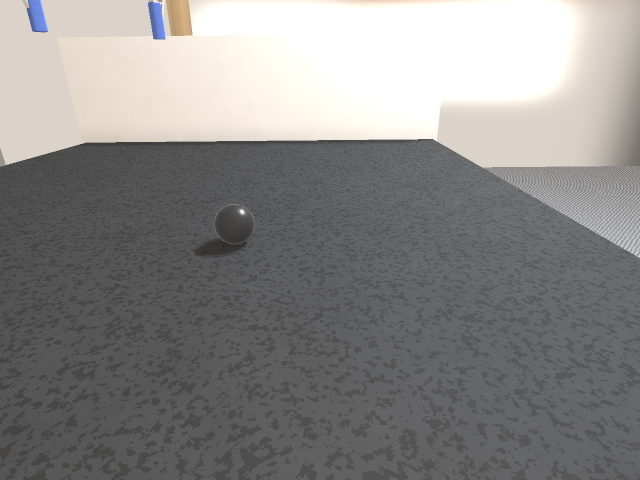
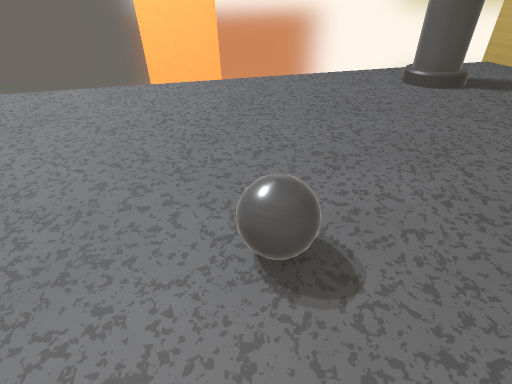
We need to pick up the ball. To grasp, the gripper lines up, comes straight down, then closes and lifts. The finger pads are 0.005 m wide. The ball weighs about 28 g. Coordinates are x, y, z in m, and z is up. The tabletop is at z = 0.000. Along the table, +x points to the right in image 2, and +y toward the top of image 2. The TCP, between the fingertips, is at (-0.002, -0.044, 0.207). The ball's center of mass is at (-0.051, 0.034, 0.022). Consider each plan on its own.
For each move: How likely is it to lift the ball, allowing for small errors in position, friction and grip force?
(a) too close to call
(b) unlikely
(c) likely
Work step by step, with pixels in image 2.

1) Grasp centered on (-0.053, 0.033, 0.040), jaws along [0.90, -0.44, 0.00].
Open fingertips: (200, 170) and (370, 210)
Their height above the table: 0.040 m
Way in: clear.
The fingers overlap it by 0.004 m from their tips.
They meet a corner or a slope.
That's too steep for friction to hold.
Answer: b

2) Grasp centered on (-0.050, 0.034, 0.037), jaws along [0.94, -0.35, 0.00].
Open fingertips: (202, 178) and (375, 208)
Their height above the table: 0.037 m
Way in: clear.
The fingers overlap it by 0.007 m from their tips.
They meet a corner or a slope.
That's too steep for friction to hold.
Answer: b

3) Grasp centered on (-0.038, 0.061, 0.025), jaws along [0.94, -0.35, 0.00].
Open fingertips: (229, 171) and (376, 196)
Their height above the table: 0.025 m
Way in: clear.
Between the pads: nothing. They close 0.006 m to the side of it.
Answer: b
